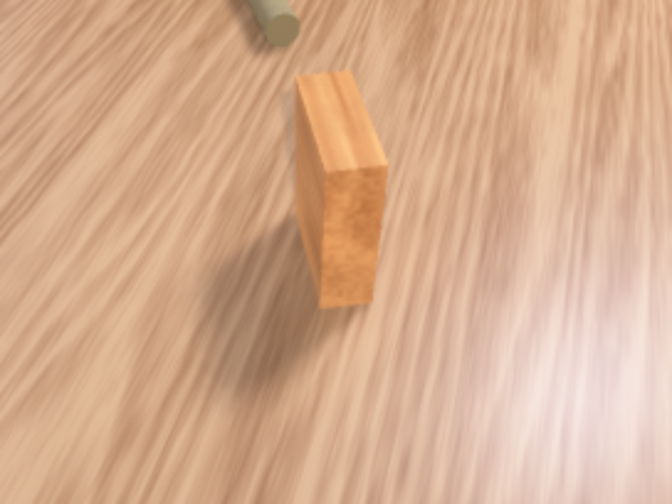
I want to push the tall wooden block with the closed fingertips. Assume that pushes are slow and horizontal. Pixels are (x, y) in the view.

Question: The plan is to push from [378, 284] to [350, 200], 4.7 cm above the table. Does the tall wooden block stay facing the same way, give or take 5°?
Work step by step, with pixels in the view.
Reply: In the view, it goes mostly up.
The center of mass is at [334, 191]. Projected to the push's height, it's at [336, 159].
The push's line passes through the center of mass.
Pushing up, through the center of mass, slides it with almost no turn.
Answer: Yes.
